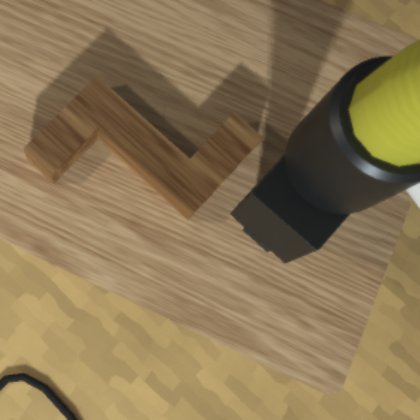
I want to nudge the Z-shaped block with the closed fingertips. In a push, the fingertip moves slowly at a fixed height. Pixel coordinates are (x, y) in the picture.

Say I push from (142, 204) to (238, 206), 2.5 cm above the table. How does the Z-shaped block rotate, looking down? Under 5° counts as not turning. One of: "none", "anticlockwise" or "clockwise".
anticlockwise
